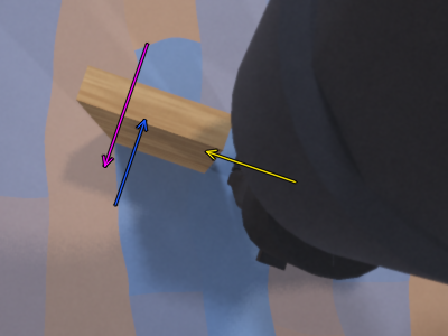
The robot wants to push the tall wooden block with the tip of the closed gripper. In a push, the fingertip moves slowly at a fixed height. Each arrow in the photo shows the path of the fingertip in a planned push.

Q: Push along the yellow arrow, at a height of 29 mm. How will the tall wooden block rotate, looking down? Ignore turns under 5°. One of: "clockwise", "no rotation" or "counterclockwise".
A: no rotation
